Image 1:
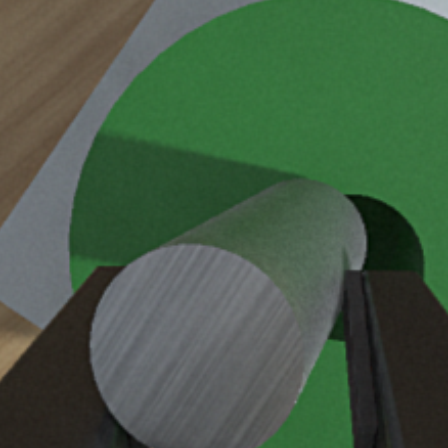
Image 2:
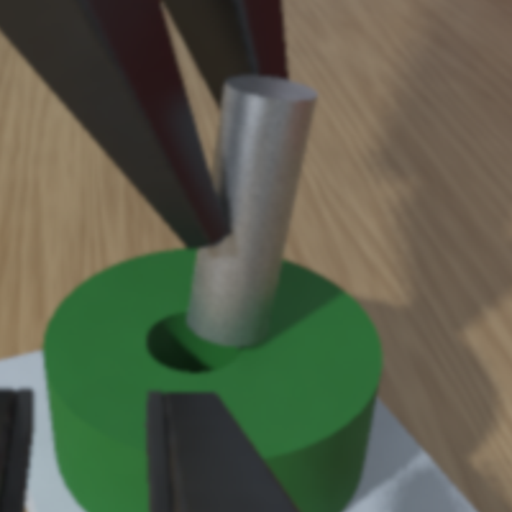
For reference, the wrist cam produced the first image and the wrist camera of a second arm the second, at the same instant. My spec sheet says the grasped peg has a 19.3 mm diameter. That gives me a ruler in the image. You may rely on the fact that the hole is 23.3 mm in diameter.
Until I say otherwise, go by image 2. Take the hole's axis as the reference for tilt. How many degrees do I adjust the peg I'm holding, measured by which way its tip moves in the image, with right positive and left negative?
7°

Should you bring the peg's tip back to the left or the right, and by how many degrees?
The right, 7°

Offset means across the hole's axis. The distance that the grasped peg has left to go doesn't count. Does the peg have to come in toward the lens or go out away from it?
in

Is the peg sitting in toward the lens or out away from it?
out

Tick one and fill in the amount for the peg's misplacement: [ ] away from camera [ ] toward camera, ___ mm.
Away from camera, 4.0 mm

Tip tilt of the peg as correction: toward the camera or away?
As correction, the tip should be tilted 9° away from the camera.

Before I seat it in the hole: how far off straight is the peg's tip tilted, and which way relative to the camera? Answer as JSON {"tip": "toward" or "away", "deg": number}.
{"tip": "toward", "deg": 9}

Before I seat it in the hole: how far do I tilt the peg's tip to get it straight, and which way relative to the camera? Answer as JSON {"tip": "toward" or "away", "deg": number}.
{"tip": "away", "deg": 9}

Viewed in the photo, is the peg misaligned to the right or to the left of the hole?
Right

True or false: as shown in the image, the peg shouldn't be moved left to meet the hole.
False

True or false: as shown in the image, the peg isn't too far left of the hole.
True
